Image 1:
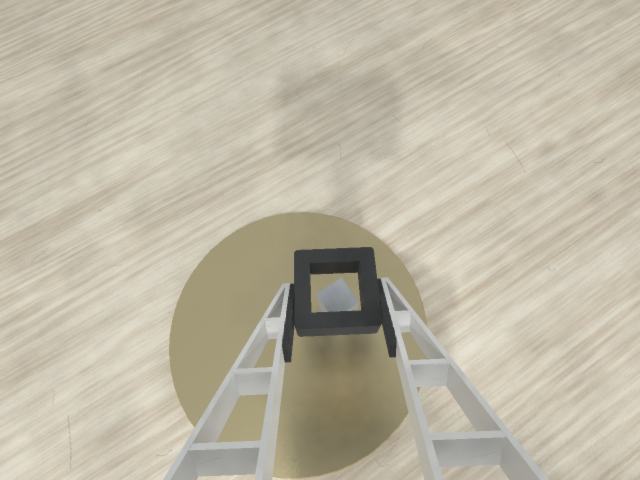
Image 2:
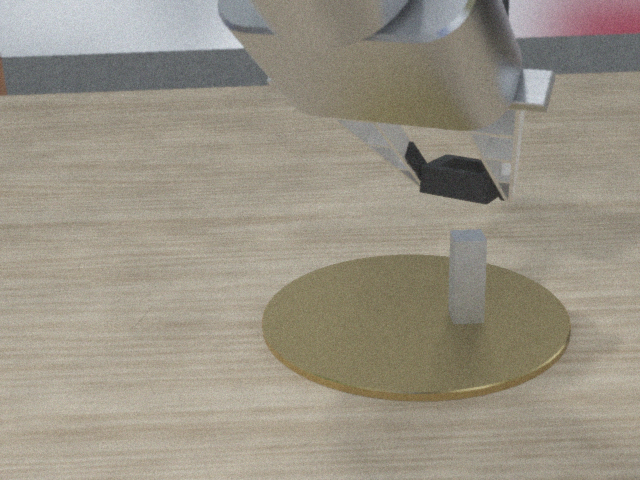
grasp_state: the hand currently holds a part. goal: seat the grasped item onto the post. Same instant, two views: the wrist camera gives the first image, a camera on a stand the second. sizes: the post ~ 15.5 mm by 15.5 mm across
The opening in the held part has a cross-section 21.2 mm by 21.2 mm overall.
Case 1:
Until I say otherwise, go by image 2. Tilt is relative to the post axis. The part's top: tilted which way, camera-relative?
Away from the camera.

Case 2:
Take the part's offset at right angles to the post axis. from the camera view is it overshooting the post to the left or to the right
to the left

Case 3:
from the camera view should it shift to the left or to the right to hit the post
to the right

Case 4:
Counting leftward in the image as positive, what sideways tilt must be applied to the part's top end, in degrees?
4°

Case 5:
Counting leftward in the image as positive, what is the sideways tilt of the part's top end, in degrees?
-4°

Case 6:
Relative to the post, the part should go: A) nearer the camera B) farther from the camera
B

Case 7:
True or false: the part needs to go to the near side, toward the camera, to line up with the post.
False
